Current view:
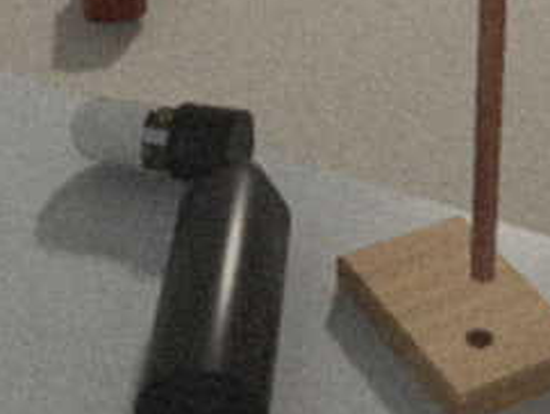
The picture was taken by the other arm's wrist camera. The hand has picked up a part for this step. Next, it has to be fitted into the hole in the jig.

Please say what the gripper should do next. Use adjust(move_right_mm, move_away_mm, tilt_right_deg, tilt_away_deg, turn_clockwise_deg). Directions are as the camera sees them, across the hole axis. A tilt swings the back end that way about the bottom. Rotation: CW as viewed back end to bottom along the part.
adjust(-0.1, 0.0, 0, 0, 0)
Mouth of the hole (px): (479, 338)
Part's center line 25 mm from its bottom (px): (486, 159)
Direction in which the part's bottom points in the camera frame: [0.06, 0.81, 0.58]
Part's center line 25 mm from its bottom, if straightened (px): (486, 159)
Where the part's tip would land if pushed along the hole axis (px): (479, 338)
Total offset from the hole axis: 0.1 mm
